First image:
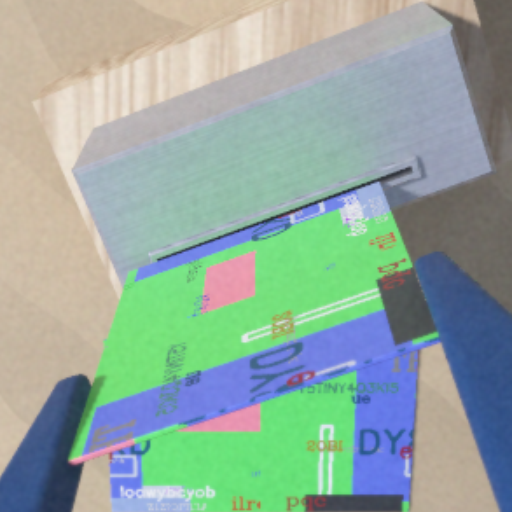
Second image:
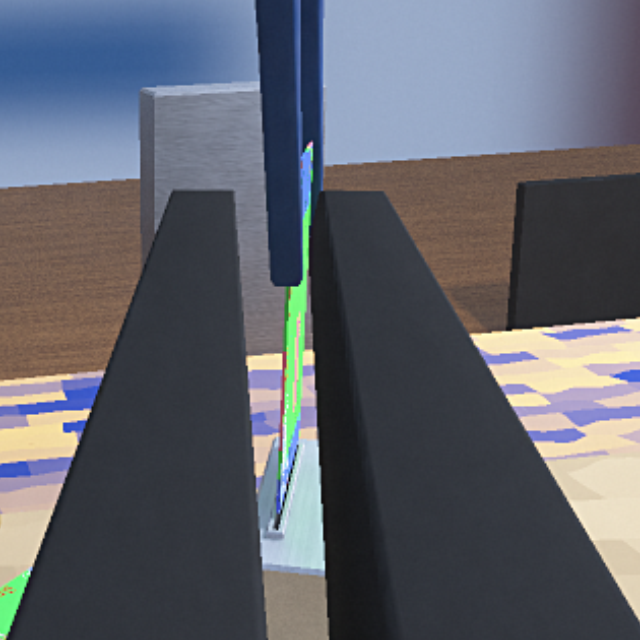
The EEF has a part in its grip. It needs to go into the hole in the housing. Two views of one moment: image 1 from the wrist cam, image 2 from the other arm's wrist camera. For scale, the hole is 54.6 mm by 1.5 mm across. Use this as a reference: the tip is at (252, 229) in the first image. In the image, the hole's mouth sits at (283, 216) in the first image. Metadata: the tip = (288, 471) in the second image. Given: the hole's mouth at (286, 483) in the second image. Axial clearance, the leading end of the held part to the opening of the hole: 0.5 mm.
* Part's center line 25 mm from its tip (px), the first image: (251, 266)
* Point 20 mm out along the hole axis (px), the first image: (287, 246)
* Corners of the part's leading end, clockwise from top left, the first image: (135, 269), (372, 183), (373, 187), (136, 273)
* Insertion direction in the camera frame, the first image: [0.01, -0.39, 0.92]
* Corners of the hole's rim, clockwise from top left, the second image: (293, 445), (298, 445), (278, 528), (272, 527)
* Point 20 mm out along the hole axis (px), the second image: (288, 413)
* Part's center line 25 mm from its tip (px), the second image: (292, 384)
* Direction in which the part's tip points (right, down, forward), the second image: [0.01, 0.96, 0.27]
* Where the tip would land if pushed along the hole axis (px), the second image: (288, 473)
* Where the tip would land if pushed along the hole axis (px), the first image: (252, 228)

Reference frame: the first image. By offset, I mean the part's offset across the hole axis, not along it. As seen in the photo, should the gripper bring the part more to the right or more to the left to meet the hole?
It should bring it more to the right.

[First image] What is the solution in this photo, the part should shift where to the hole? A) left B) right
B

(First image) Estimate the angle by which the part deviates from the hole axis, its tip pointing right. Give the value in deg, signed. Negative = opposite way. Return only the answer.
1
